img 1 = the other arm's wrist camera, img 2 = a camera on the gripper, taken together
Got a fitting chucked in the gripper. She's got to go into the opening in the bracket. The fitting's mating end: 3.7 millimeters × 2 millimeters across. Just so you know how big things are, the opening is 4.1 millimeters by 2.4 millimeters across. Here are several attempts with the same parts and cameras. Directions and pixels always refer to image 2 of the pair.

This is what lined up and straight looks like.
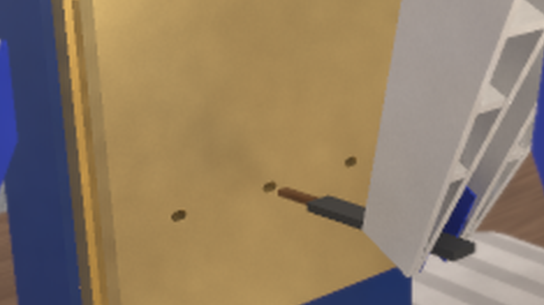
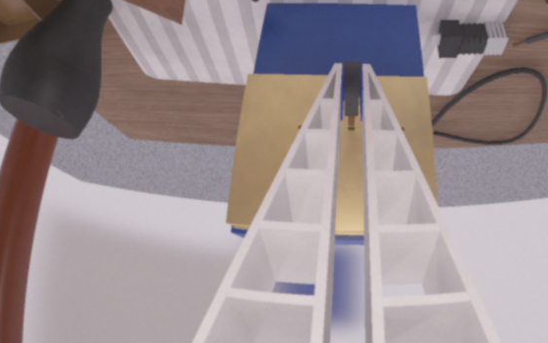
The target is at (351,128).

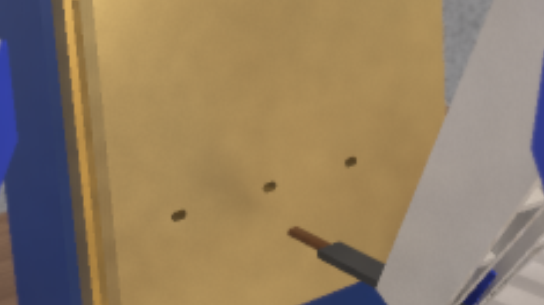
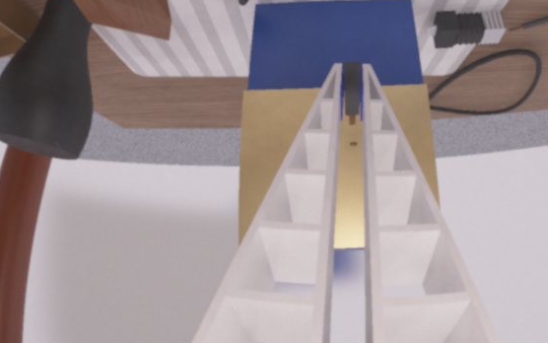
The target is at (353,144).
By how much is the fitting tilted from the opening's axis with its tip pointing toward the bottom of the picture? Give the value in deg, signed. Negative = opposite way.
6.4
